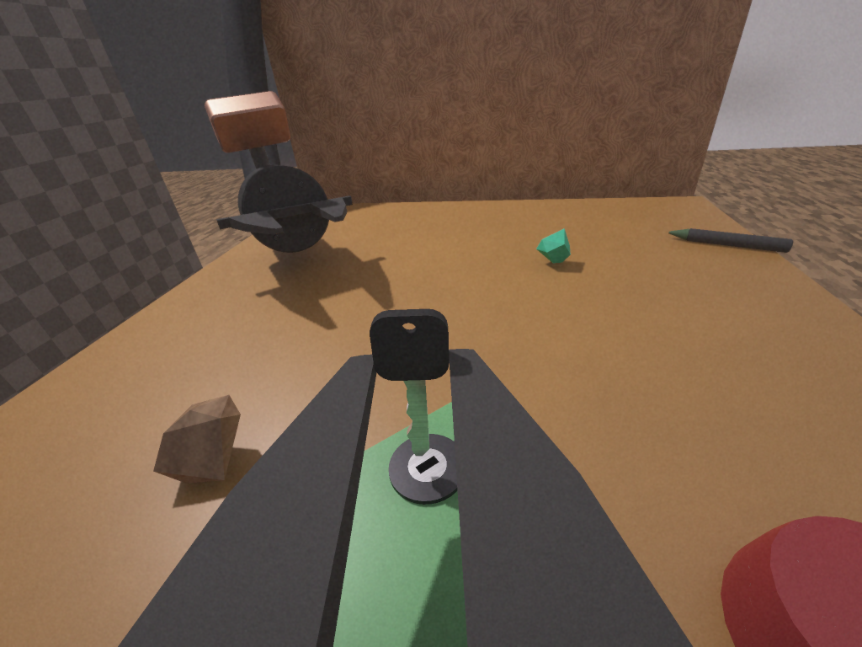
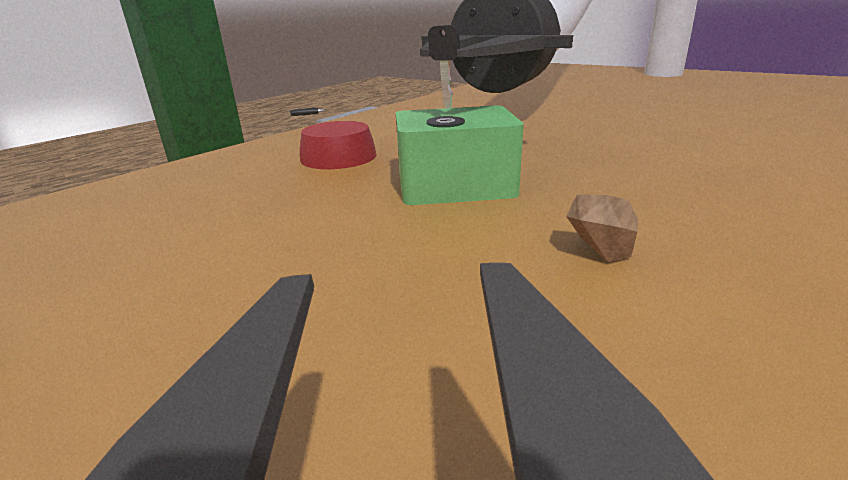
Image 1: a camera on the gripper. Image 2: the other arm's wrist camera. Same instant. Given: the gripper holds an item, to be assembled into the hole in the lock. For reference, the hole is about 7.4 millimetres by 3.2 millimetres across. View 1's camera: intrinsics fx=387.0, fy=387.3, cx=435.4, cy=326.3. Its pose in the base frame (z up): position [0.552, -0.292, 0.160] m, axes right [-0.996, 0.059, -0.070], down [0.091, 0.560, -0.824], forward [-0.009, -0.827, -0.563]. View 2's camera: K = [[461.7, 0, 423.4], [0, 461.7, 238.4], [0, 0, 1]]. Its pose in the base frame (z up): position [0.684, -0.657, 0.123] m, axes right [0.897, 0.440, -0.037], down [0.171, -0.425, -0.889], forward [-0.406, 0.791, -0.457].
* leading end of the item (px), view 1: [419, 453]
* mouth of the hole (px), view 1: [427, 464]
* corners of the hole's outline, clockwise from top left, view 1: [415, 467], [433, 455], [439, 462], [420, 474]
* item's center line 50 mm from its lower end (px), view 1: [407, 313]
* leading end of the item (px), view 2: [448, 108]
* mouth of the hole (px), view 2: [445, 120]
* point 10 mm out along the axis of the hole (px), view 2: [445, 105]
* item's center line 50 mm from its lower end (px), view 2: [442, 25]
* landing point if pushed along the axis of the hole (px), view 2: [449, 120]
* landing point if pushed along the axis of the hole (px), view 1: [421, 468]
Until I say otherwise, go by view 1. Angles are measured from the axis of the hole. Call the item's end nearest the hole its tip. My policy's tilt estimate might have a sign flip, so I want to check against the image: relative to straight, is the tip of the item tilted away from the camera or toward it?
The tip is tilted toward the camera.
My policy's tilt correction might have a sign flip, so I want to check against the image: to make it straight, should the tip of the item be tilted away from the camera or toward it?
The tip should be tilted away from the camera.
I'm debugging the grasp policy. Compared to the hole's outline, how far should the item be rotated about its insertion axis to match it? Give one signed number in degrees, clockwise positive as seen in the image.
-34°
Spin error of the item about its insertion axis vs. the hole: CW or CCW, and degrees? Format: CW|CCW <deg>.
CW 34
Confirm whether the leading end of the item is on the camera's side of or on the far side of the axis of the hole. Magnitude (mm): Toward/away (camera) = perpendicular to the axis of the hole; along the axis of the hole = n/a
camera's side, 1 mm
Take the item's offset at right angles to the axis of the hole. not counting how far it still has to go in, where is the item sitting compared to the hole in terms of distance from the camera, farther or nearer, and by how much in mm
nearer, 1 mm
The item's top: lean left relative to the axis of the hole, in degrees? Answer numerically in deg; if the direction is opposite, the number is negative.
-3
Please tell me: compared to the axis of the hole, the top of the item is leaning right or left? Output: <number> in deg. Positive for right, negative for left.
3
